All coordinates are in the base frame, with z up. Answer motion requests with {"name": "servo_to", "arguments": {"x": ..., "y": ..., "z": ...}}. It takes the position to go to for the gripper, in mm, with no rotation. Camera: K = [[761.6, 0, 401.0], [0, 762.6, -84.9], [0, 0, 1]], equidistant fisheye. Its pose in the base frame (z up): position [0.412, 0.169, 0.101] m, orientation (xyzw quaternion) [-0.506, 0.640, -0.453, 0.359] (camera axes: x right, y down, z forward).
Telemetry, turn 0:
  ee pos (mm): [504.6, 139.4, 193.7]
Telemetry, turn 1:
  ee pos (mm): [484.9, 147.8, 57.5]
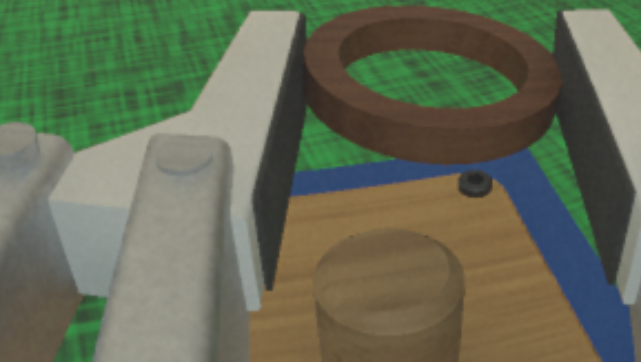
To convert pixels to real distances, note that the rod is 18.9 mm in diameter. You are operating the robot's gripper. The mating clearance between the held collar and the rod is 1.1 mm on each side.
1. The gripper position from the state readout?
[484.9, 147.8, 57.5]
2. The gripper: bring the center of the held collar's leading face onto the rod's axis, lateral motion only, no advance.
{"name": "servo_to", "arguments": {"x": 480.6, "y": 153.7, "z": 57.5}}
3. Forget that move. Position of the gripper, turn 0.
[504.6, 139.4, 193.7]
